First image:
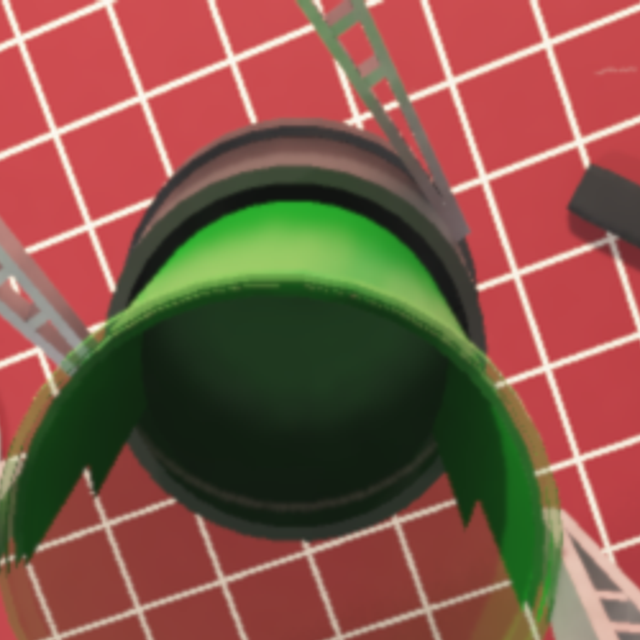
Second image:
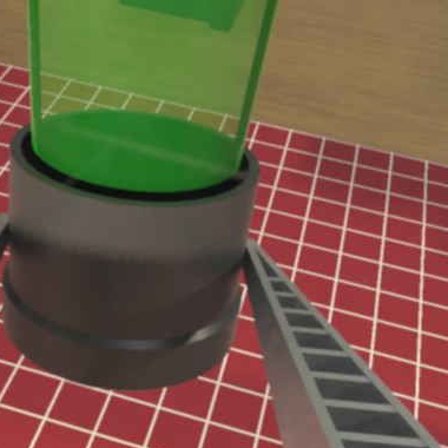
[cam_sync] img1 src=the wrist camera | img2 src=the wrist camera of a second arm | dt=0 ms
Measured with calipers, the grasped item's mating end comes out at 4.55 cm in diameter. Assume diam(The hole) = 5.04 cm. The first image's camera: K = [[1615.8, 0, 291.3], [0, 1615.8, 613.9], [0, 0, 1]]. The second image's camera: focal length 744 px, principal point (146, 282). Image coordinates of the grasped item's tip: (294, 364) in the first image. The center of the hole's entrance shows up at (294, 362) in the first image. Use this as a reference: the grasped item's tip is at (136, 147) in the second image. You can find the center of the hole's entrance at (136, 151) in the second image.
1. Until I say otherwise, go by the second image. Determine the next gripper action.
It's lined up and straight, so push it straight in.
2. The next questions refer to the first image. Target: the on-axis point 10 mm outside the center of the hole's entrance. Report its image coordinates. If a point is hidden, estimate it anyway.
(292, 381)
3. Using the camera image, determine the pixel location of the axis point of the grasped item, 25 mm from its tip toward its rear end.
(289, 414)
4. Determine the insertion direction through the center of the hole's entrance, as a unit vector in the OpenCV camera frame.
[0.02, -0.40, 0.92]
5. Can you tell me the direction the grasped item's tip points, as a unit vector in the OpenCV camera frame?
[0.02, -0.40, 0.92]
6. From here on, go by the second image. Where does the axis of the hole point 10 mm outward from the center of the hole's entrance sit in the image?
(140, 107)
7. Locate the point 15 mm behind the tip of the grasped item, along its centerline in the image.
(143, 79)
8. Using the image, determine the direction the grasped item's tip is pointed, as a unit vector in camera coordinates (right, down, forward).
[-0.10, 0.85, 0.52]
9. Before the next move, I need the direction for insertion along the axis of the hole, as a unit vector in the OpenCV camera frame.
[-0.10, 0.85, 0.52]
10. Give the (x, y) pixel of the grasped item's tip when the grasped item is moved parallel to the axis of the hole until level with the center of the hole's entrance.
(136, 151)
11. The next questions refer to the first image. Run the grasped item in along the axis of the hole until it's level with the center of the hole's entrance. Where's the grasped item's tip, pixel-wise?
(294, 362)
